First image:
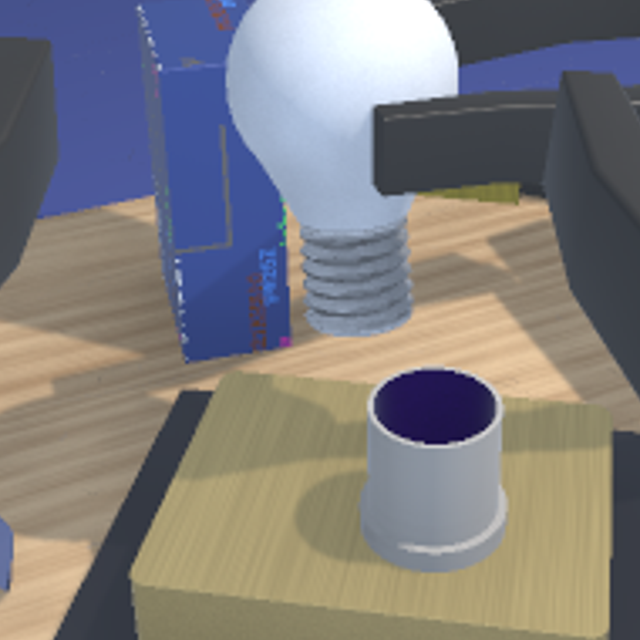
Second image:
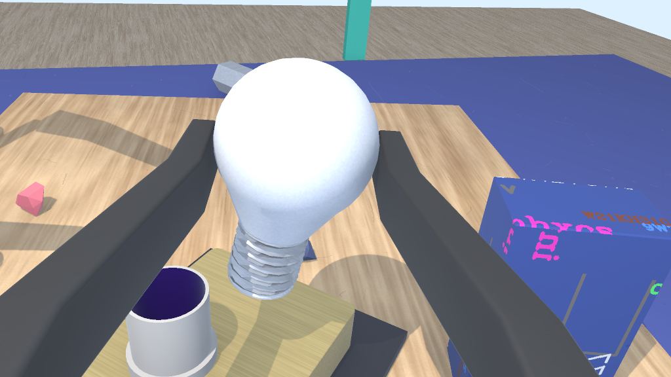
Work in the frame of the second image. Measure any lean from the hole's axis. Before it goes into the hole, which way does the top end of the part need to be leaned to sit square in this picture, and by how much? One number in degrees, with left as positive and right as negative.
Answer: 11°
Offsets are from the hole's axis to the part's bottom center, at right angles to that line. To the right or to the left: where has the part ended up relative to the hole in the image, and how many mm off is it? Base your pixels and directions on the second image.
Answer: To the right, 34 mm
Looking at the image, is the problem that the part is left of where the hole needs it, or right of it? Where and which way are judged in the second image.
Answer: It's right of it.
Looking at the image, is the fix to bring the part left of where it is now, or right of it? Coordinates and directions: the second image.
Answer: The fix is to bring it left.
